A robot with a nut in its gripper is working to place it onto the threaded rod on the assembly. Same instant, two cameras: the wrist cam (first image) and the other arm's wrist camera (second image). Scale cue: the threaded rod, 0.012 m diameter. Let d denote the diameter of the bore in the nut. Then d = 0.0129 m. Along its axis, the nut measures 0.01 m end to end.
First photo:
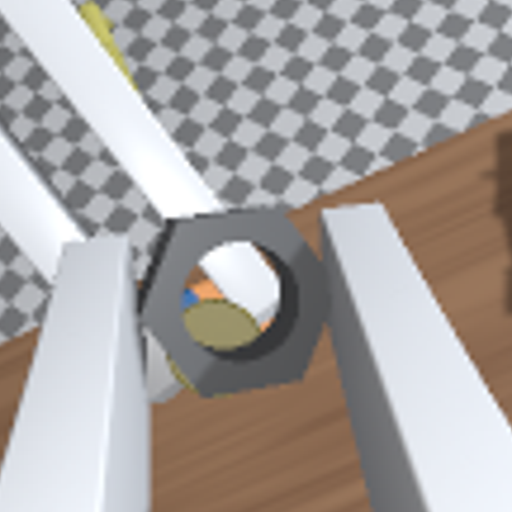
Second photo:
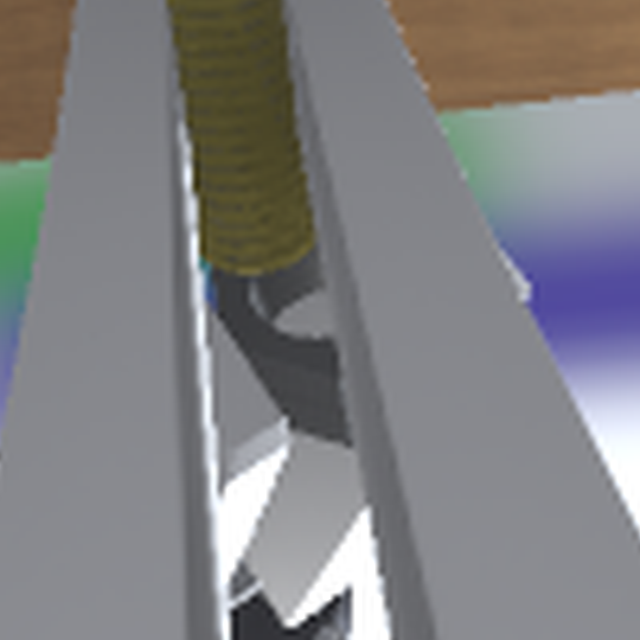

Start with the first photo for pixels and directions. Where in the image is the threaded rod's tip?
(214, 348)

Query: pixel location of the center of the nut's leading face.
(225, 293)

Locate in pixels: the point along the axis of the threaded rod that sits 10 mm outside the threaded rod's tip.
(212, 351)

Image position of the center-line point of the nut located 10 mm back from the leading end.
(241, 302)

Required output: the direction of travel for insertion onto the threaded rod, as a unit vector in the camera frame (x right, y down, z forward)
[-0.03, 0.04, 1.00]

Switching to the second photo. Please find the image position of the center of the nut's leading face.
(319, 276)

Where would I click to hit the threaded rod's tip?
(257, 234)

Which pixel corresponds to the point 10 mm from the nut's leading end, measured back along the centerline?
(333, 343)

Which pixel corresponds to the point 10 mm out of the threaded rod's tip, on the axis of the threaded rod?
(268, 318)

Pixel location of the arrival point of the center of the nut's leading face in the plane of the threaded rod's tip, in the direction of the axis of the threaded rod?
(317, 257)

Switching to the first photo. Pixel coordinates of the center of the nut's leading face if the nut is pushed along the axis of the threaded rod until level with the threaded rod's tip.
(225, 293)

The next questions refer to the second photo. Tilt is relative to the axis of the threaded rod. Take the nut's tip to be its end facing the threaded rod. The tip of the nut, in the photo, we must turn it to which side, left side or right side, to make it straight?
right

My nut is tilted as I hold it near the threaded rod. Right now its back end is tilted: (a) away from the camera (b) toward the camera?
a

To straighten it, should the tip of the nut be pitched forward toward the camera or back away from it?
The tip should be pitched back away from the camera.

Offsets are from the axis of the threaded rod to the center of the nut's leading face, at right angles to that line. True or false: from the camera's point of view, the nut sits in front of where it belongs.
True

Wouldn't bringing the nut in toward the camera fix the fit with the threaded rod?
No

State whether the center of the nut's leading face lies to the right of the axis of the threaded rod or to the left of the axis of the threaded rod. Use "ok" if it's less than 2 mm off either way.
right
